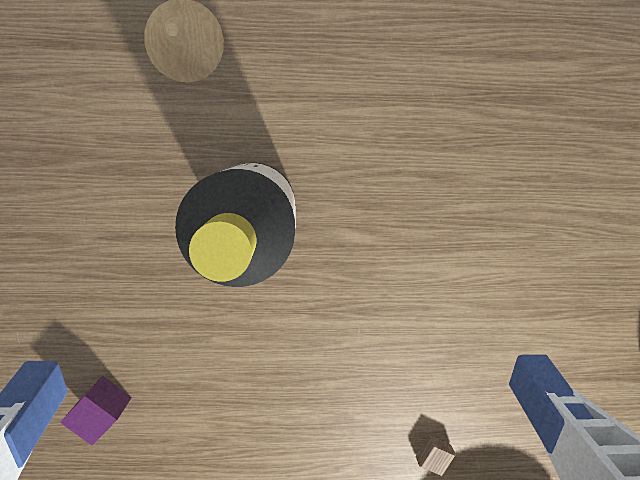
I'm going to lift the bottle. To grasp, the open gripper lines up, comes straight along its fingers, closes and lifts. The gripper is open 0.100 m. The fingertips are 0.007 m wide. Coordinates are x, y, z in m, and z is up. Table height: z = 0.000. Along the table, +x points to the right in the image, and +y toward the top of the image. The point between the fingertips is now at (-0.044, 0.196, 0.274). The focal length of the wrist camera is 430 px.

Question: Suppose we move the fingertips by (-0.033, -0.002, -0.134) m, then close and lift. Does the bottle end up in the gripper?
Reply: Yes
